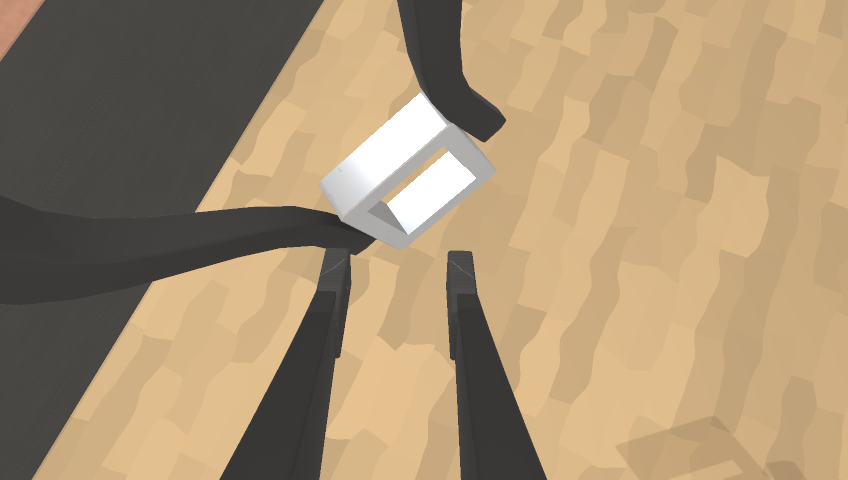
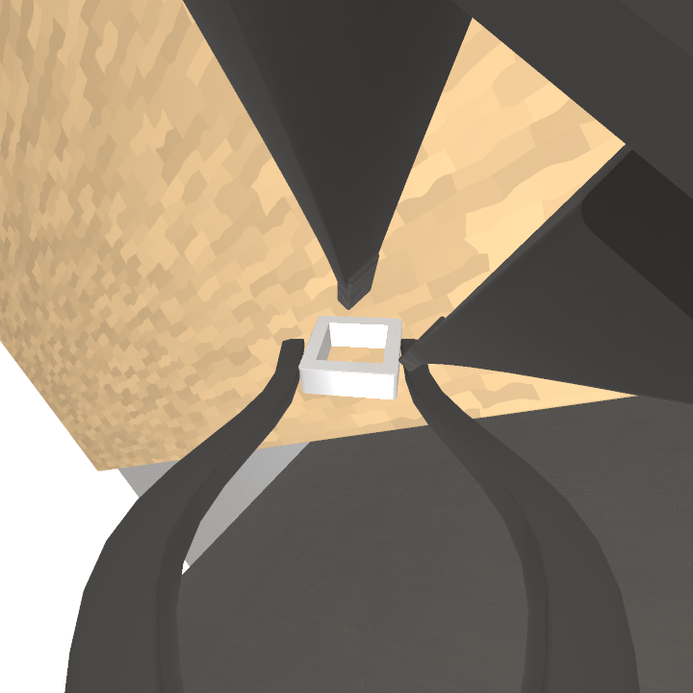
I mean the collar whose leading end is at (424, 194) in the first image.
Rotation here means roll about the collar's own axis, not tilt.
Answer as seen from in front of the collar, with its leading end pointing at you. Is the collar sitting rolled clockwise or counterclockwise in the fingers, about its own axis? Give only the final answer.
Clockwise

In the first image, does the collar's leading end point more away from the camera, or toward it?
Toward

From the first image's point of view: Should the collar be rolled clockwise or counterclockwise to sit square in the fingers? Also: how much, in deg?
Counterclockwise, 9°
